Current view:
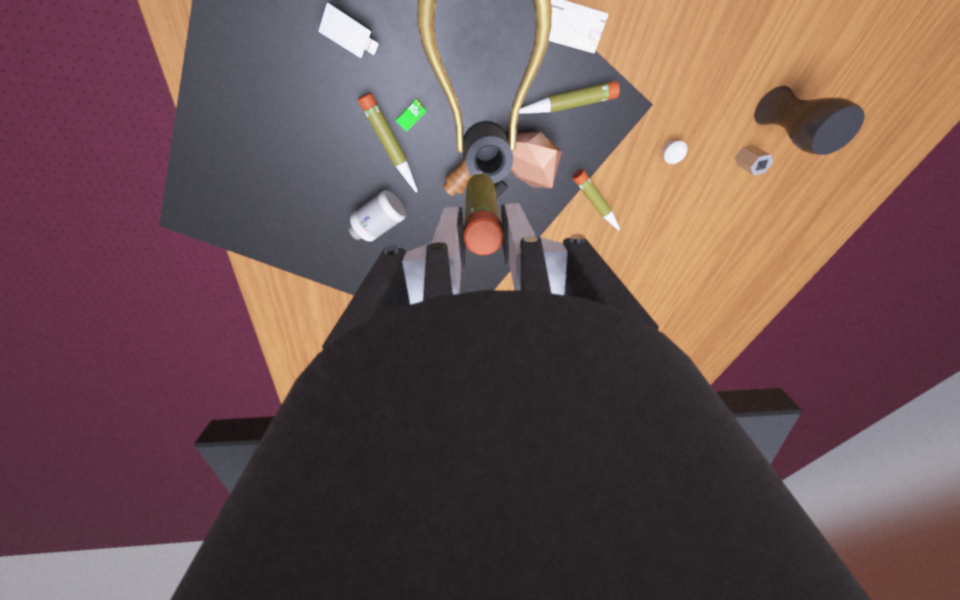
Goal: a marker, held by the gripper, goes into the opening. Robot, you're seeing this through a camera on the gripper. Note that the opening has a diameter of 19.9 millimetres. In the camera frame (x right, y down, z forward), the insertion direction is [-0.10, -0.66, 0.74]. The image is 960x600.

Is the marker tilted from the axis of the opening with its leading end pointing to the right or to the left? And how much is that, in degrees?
2° right

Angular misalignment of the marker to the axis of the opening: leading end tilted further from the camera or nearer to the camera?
further

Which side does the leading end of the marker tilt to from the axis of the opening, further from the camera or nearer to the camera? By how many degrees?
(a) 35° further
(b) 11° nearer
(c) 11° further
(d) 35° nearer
c

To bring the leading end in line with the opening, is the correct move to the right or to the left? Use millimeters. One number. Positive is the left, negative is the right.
-9.0

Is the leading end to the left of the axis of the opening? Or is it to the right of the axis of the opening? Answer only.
left

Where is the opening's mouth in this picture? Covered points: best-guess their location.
(489, 161)

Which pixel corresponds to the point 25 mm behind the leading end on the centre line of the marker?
(480, 181)

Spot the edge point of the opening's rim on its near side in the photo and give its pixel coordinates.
(486, 147)

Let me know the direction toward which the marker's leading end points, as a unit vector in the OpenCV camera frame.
[-0.02, -0.52, 0.85]

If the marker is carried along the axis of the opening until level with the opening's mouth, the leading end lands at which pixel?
(477, 163)
